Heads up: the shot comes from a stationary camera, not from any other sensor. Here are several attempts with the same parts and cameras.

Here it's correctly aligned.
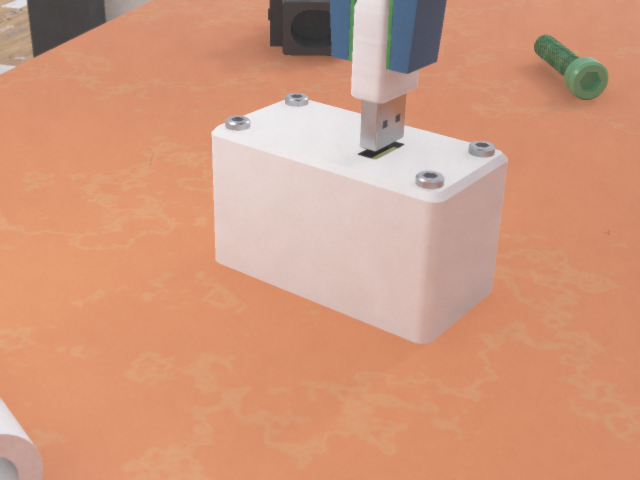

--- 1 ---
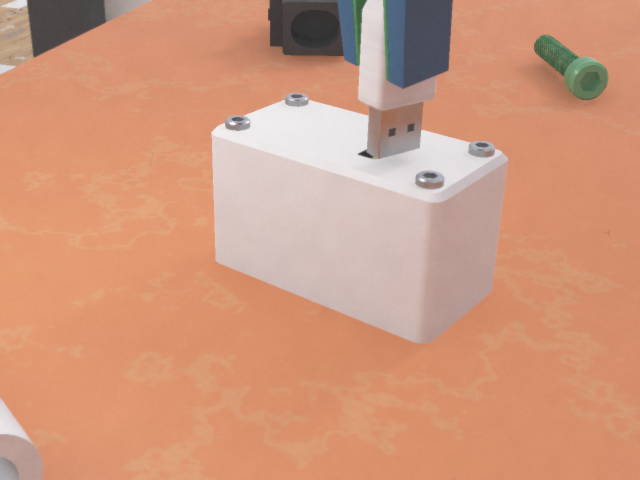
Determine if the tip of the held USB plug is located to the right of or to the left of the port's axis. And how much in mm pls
right, 2.7 mm

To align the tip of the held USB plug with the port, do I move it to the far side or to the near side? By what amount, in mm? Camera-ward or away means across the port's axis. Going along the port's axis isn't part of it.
far side, 6.5 mm

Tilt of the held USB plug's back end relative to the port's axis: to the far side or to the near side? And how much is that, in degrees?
near side, 1°

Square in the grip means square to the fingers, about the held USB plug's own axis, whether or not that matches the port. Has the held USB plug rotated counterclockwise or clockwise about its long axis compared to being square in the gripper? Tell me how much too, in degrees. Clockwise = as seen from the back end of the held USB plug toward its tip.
0°

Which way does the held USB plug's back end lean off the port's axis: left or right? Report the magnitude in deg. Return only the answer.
0°

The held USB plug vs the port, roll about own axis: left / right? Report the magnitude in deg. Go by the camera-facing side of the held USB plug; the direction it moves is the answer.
left, 18°

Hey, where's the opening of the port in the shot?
[381, 149]

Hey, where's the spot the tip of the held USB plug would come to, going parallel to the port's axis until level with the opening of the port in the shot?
[392, 160]

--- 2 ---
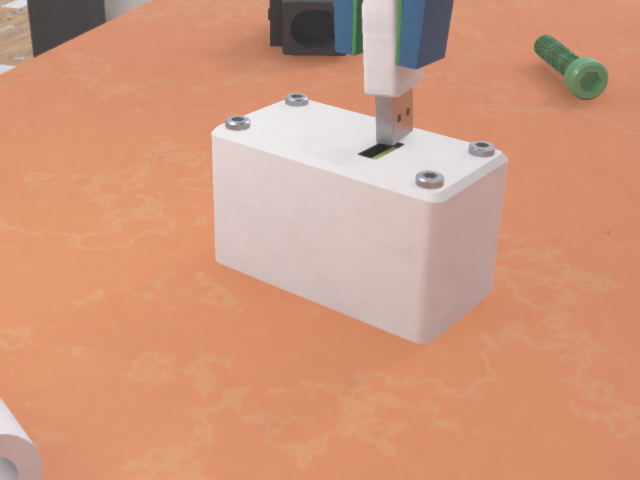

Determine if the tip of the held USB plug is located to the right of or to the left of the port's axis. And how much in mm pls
right, 3.0 mm

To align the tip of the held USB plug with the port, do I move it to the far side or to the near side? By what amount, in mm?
near side, 5.8 mm

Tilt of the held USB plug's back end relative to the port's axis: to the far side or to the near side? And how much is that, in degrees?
far side, 2°

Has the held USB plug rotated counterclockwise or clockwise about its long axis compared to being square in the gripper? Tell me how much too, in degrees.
counterclockwise, 9°

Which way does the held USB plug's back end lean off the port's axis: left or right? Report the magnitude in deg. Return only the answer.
left, 4°

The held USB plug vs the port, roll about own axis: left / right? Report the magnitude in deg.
right, 9°

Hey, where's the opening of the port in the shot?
[381, 149]

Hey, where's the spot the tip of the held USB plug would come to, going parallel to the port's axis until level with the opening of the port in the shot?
[394, 140]

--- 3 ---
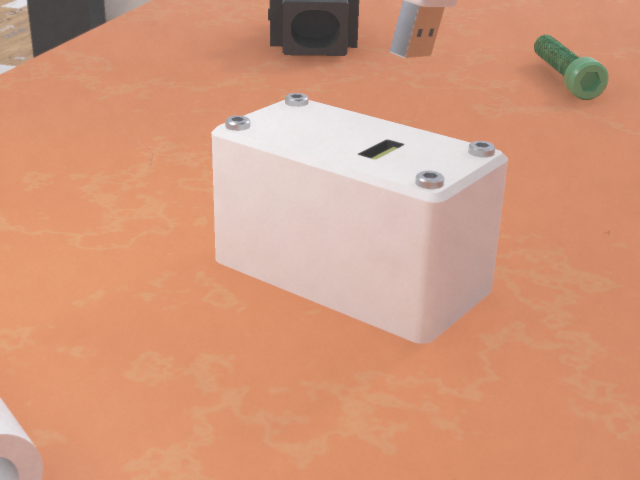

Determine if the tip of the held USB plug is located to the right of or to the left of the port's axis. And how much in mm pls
right, 5.2 mm

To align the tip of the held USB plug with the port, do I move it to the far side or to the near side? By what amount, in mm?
near side, 7.2 mm

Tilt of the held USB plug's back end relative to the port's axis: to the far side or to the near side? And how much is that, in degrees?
far side, 5°

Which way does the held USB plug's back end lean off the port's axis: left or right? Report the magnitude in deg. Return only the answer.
right, 12°

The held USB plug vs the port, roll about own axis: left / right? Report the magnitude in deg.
0°

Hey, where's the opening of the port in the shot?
[381, 149]

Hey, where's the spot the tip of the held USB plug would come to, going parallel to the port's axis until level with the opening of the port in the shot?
[404, 139]

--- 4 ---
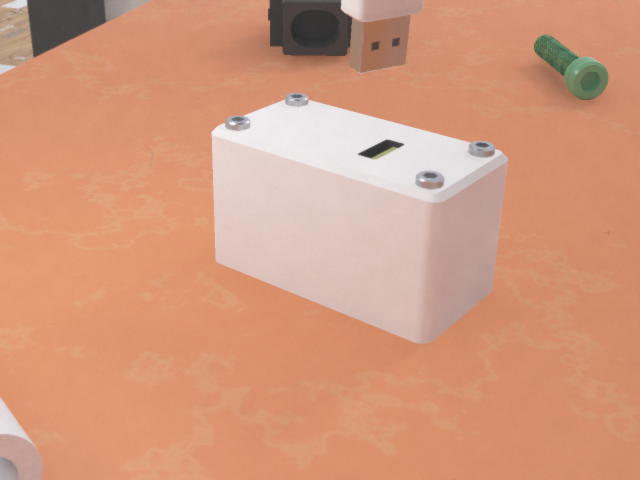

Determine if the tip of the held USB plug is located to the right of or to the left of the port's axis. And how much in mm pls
left, 1.9 mm

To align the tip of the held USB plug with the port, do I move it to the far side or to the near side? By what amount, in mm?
far side, 5.9 mm

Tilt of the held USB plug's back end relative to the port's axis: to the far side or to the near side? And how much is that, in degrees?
near side, 6°

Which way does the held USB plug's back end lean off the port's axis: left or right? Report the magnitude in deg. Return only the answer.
right, 2°

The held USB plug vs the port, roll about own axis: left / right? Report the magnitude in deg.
left, 22°

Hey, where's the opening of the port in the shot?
[381, 149]

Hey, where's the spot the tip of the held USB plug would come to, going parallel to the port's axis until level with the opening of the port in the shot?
[372, 158]
